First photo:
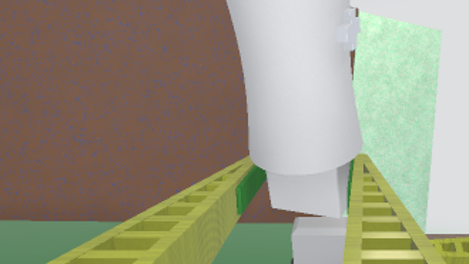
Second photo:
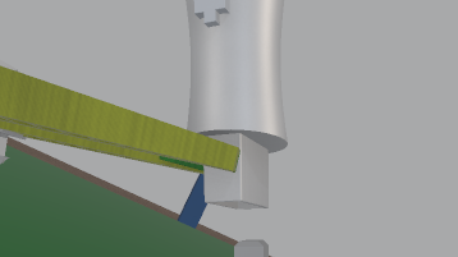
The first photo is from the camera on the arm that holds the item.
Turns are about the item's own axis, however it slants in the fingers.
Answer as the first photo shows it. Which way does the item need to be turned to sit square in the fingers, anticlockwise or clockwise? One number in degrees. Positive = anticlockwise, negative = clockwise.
+18

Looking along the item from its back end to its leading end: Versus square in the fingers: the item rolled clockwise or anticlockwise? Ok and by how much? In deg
Clockwise, 18°

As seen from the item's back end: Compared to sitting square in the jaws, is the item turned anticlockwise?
No

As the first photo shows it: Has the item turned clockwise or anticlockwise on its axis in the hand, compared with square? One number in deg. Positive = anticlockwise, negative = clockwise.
-18

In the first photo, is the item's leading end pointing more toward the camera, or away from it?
Away
